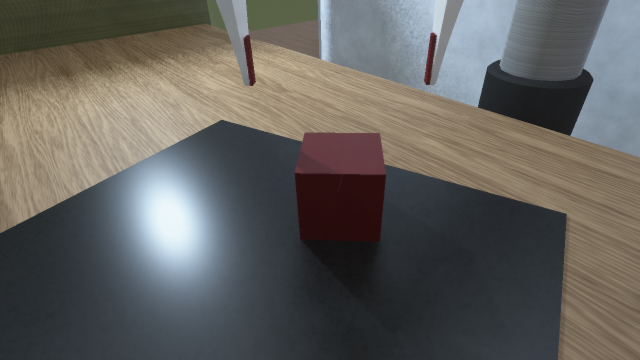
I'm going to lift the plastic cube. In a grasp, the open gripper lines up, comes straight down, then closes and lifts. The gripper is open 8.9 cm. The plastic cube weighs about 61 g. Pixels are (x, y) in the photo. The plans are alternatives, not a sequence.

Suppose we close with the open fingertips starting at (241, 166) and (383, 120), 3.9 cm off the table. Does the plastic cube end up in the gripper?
No

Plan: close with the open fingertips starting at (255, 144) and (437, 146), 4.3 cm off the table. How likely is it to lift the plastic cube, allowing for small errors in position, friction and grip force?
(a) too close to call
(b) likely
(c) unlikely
c

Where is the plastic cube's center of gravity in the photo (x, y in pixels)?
(340, 185)
